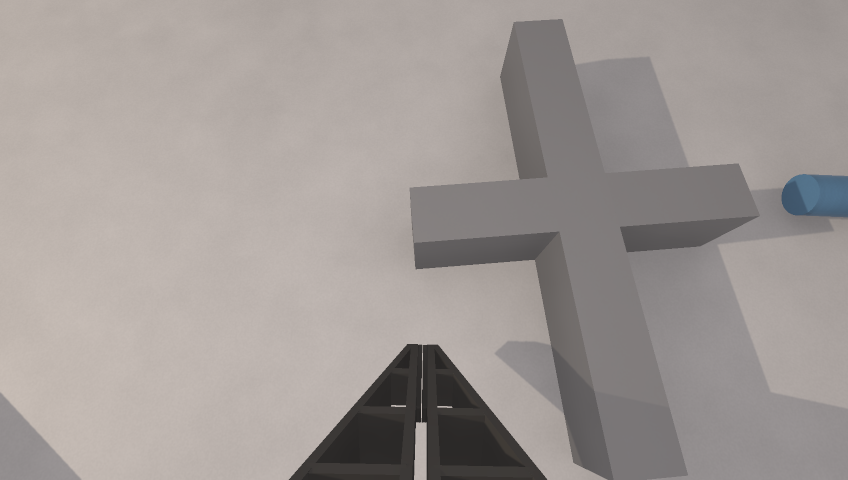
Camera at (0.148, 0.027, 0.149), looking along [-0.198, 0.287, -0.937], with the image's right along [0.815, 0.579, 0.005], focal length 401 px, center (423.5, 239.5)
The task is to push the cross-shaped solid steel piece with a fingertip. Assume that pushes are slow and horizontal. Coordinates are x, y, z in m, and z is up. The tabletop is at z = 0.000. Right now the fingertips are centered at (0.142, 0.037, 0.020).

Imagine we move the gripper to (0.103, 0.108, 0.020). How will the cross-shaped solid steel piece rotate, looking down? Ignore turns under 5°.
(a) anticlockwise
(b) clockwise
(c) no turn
b

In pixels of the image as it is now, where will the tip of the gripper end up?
(446, 132)

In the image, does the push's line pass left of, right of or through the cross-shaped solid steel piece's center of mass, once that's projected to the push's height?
Left of it

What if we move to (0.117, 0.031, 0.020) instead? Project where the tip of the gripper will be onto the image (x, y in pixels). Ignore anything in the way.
(349, 317)
